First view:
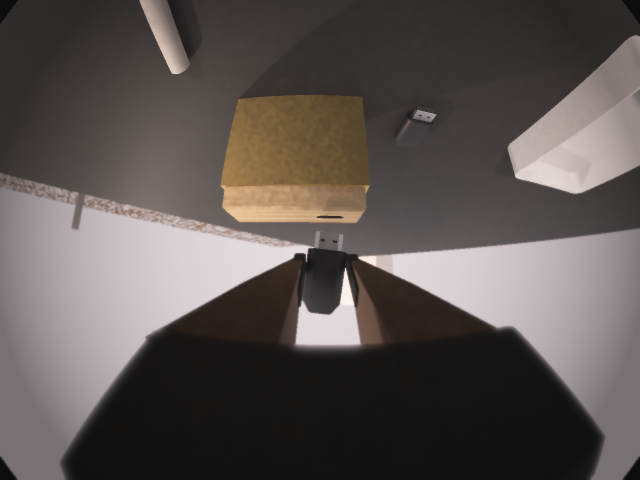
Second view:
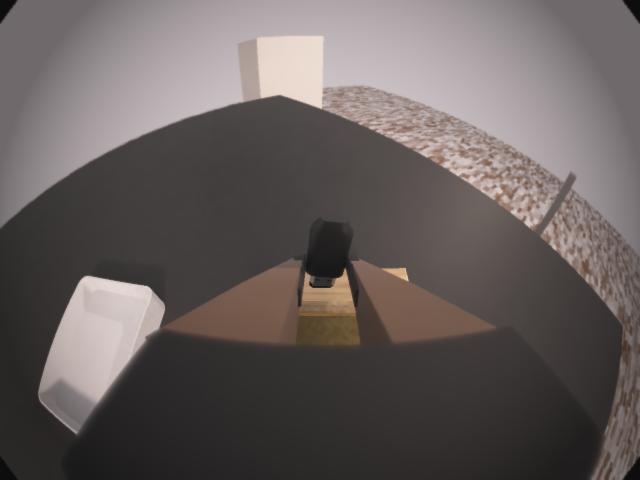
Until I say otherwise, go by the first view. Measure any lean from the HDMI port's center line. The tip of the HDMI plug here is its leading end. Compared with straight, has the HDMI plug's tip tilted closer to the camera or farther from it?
Closer to the camera.

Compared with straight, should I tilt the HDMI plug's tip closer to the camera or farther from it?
Farther from the camera.

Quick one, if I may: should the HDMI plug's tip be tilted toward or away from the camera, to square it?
Away

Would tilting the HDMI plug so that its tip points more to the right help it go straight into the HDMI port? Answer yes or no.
no

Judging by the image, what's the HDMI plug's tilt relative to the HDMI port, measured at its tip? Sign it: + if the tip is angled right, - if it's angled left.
7°

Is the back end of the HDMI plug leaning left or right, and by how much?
Left, 7°

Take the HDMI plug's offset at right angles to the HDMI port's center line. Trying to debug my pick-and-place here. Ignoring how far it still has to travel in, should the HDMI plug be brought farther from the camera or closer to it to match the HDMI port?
Farther

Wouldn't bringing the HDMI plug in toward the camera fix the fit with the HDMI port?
No
